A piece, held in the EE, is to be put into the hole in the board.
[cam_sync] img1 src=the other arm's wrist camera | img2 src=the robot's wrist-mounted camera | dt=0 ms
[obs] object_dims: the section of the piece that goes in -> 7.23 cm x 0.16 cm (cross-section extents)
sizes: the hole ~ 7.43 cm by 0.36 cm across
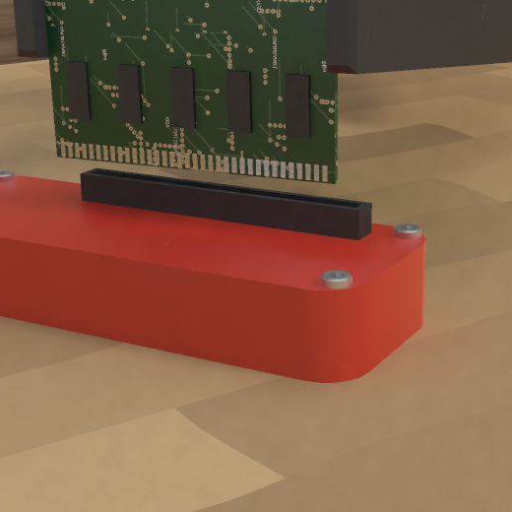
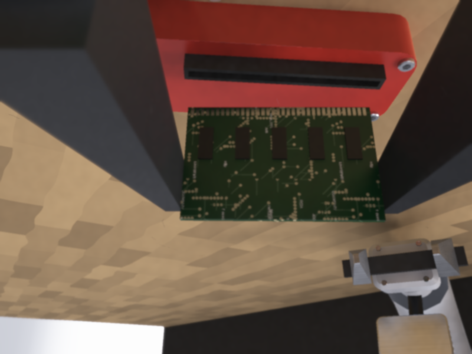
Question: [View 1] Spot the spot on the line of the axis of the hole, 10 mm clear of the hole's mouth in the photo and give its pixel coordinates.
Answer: (216, 146)
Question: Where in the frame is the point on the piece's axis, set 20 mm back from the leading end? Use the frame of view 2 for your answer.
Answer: (279, 152)
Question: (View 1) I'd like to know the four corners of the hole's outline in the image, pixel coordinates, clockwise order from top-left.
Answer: (88, 173), (97, 169), (362, 203), (355, 207)
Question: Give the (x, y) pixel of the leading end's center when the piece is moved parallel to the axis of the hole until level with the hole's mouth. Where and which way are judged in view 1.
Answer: (191, 196)
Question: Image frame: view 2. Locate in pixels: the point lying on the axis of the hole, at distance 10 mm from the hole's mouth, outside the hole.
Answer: (285, 100)
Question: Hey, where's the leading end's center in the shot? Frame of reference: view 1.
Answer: (190, 169)
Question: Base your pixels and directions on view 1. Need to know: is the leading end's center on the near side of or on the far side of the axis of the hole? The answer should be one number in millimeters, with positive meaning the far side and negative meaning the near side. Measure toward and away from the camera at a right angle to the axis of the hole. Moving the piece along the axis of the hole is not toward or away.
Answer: -7.7
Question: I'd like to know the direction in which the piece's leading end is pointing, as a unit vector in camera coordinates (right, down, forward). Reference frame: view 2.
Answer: [0.01, -0.91, 0.41]
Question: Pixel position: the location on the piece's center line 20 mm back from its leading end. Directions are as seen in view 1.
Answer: (186, 82)
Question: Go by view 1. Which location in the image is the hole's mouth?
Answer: (217, 187)
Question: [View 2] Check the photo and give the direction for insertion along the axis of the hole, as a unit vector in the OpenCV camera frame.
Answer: [0.02, -0.91, 0.42]
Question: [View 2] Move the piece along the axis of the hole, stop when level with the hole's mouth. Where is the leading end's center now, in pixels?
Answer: (277, 94)
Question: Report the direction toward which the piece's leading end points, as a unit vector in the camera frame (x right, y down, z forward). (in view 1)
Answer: [0.03, 0.94, 0.35]
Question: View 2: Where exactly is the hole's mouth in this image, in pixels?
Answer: (284, 79)
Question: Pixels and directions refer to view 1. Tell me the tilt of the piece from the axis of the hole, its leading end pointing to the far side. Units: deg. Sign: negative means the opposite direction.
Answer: 1
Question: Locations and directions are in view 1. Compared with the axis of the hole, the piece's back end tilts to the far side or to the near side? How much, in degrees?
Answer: 1° to the near side
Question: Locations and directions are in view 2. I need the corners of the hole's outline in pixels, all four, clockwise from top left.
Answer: (187, 70), (380, 81), (377, 87), (188, 76)
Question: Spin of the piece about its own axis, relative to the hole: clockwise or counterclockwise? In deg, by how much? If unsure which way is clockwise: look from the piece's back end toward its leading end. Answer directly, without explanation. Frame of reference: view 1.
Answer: 5° counterclockwise
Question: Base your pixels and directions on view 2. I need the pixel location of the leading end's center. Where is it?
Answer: (278, 108)
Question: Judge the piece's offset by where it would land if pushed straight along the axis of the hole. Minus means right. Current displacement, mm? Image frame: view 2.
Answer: 2.9 mm
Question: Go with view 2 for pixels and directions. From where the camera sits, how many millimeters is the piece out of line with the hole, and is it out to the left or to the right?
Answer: 2.9 mm, to the left
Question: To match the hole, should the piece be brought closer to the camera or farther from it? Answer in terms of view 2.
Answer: Closer
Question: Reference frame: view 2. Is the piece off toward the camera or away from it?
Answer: away
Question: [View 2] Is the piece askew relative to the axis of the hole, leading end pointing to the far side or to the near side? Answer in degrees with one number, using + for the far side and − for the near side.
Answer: -1
